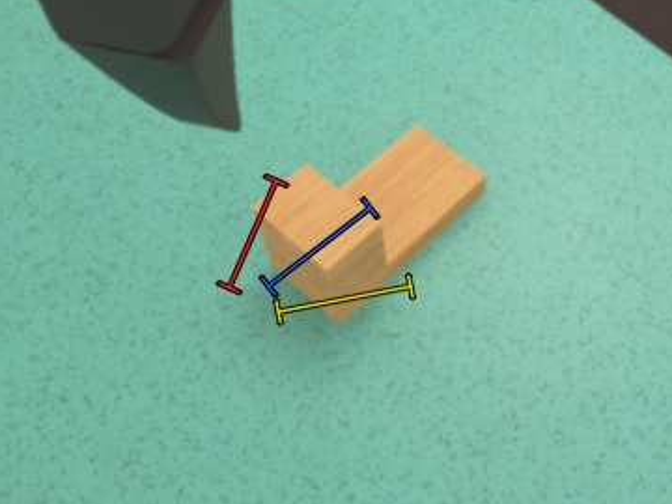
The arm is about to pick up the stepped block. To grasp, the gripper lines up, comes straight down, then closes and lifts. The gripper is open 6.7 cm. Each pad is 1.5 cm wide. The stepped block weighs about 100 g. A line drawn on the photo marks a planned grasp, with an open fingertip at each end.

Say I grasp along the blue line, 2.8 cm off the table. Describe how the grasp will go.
It's held firmly, and lifts cleanly.
